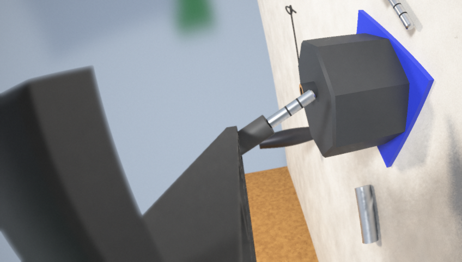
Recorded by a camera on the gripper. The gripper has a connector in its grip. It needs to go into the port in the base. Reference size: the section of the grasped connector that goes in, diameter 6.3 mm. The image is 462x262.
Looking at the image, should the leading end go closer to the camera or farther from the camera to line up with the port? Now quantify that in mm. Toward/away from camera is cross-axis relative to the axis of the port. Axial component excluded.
Unclear from this view: somewhere between 35 mm farther and 51 mm farther. A closer look or another angle would help.
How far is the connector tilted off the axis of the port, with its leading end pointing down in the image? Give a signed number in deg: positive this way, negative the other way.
-24
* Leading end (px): (313, 93)
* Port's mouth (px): (301, 91)
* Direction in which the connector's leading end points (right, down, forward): [0.80, -0.55, -0.25]
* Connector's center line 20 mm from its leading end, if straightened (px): (278, 100)
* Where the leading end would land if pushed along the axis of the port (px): (317, 92)
